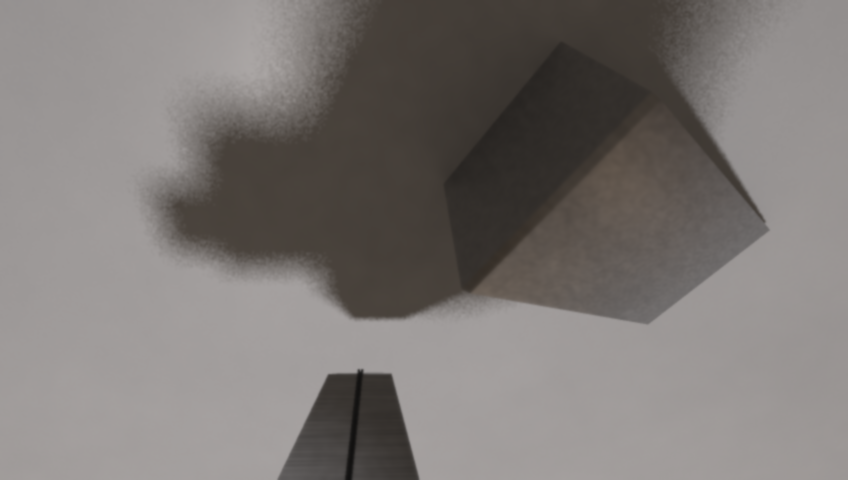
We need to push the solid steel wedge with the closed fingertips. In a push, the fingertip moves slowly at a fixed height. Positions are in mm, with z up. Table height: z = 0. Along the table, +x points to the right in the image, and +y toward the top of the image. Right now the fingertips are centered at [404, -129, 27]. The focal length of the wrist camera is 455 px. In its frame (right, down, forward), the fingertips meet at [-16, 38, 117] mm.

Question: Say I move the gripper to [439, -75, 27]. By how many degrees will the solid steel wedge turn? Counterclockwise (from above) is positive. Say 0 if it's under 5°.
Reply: -29

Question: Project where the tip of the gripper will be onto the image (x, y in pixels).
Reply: [519, 196]

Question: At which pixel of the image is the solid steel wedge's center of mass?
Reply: [600, 208]
